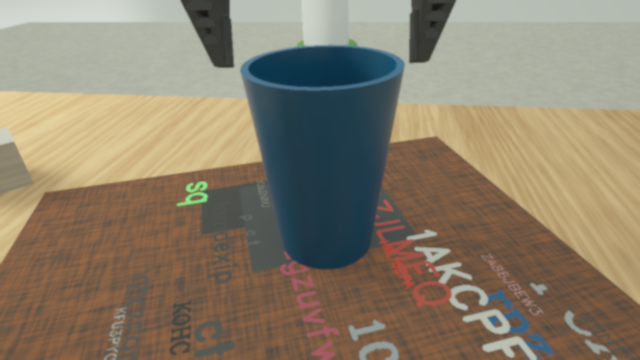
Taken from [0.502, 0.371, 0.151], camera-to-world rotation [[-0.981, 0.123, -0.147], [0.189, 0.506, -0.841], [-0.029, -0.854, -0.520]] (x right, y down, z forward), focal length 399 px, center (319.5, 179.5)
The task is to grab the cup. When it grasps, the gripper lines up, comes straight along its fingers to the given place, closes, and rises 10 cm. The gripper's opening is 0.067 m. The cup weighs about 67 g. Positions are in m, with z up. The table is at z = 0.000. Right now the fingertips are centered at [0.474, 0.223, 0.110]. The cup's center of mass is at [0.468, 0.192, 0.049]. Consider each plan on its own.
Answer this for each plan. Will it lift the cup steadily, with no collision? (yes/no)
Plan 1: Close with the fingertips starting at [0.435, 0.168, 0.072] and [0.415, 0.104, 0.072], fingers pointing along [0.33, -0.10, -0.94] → no
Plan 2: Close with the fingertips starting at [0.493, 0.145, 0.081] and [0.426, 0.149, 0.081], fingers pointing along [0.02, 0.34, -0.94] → no
